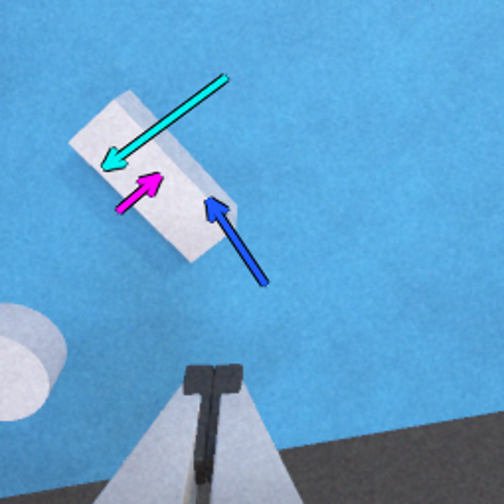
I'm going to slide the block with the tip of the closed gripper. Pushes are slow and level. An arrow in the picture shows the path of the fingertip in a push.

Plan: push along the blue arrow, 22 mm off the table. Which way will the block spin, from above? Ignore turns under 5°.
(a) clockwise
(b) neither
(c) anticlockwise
c
